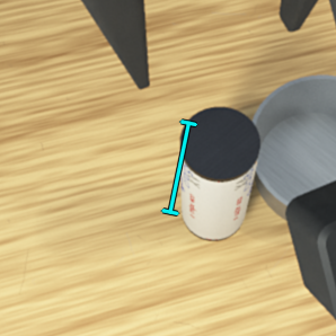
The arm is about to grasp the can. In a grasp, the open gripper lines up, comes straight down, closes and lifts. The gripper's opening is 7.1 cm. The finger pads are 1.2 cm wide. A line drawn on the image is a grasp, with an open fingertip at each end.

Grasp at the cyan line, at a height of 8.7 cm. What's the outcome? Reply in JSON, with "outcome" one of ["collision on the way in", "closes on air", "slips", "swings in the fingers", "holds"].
{"outcome": "slips"}
